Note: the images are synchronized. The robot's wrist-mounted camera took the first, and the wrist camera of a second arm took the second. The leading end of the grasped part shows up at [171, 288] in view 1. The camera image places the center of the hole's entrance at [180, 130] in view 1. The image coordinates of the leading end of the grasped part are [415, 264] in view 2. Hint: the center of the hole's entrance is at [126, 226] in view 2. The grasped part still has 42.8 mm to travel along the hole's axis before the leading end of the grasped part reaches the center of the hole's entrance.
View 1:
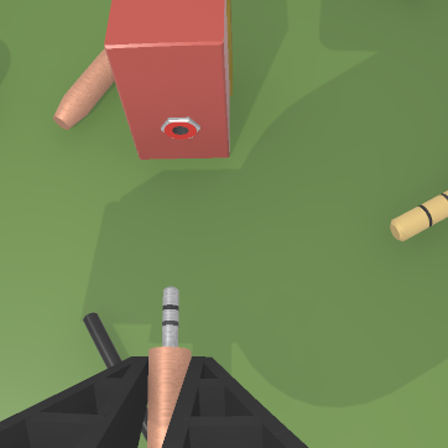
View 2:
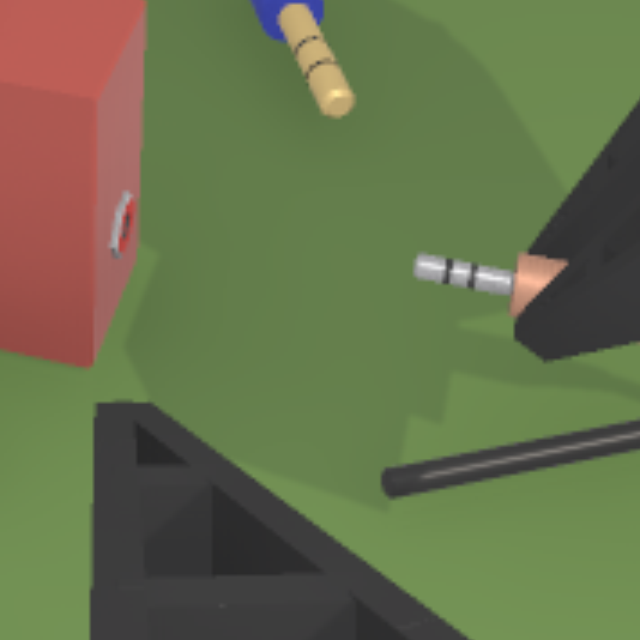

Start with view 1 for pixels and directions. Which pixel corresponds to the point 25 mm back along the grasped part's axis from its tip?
[169, 401]

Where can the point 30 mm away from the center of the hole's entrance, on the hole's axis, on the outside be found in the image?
[175, 240]

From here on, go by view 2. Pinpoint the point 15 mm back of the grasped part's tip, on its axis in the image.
[520, 285]

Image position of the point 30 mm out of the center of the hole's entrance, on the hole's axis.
[324, 265]

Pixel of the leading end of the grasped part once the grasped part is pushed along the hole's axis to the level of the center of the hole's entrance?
[126, 207]

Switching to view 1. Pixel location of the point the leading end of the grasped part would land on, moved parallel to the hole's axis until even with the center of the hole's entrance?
[177, 122]

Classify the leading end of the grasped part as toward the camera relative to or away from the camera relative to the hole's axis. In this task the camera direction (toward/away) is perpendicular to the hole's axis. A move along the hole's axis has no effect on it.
toward

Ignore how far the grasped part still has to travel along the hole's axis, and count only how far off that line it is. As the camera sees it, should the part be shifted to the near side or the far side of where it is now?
the far side

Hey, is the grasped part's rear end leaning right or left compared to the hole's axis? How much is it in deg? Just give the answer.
0 degrees

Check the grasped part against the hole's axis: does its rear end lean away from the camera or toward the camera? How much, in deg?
0 degrees

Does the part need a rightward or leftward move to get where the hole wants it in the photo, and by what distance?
Rightward, 0.7 mm

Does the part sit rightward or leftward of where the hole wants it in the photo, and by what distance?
Leftward, 0.7 mm

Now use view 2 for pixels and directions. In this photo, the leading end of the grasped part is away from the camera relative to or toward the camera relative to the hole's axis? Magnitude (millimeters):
toward, 2.7 mm
